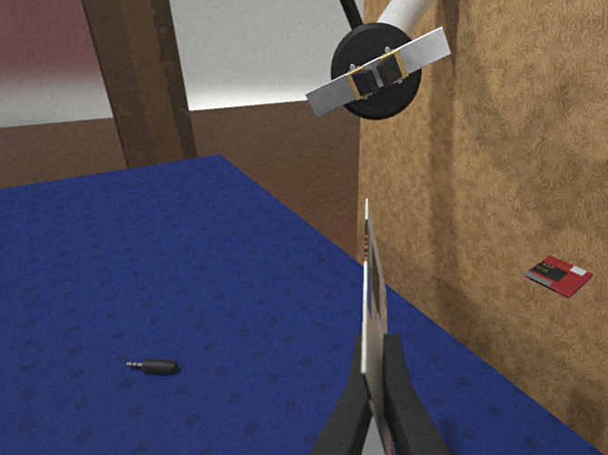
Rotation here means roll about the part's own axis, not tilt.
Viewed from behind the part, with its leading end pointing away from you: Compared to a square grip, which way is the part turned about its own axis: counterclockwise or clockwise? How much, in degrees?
9° counterclockwise
